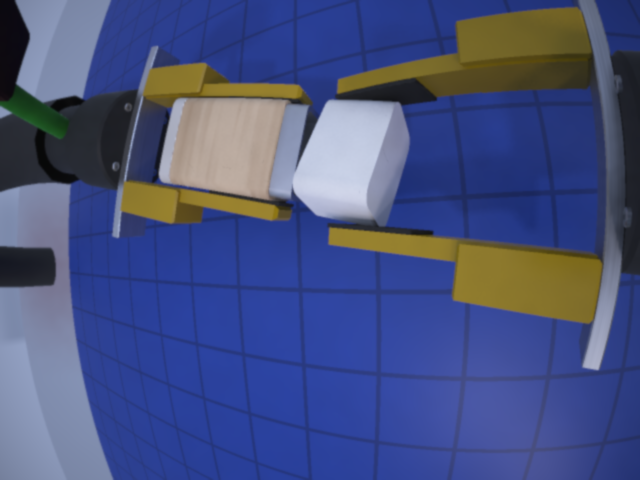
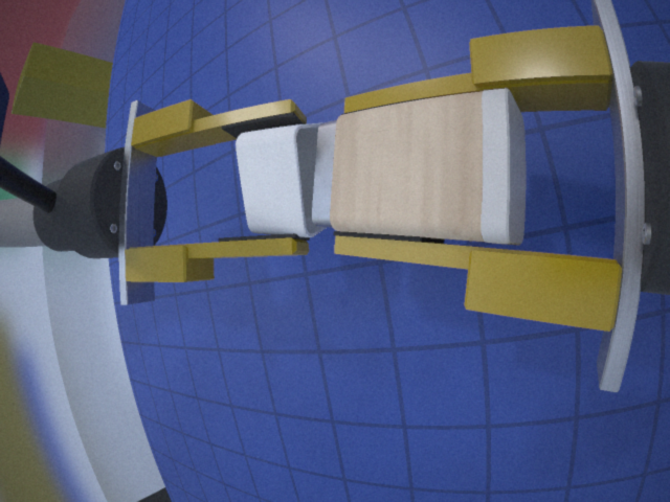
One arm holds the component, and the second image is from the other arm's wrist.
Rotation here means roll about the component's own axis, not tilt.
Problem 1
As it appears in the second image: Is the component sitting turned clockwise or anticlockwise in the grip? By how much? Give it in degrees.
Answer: 22° anticlockwise
